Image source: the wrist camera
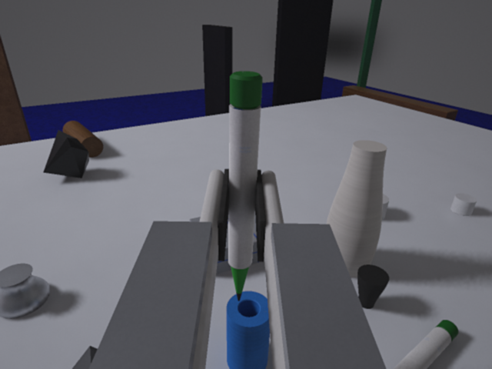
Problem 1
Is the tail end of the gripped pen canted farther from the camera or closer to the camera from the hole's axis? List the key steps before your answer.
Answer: If it were straight, the gripped pen would be seen about 43° from end-on
It's seen about 41° from end-on
Its tail end leans 43 - 41 = 2° closer to the camera, so its bottom points farther from the camera
Answer: closer

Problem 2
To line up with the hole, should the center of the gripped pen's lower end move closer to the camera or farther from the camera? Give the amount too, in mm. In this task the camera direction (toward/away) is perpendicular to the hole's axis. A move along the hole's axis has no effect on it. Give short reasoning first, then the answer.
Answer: Bottom at (238, 300), hole at (249, 307)
Gap along the axis ≈ 12.8 mm
Pushed straight in, it lands at (238, 319)
Its miss has a component of 11.6 px closer to the camera
Scale that way ≈ 1.61 px/mm
Offset = 11.6 / 1.61 = 7.2 mm
Answer: farther, 7.2 mm

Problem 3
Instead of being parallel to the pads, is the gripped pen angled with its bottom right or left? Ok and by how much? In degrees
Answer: left, 1 deg
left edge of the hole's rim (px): (238, 307)
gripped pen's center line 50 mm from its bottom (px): (241, 212)
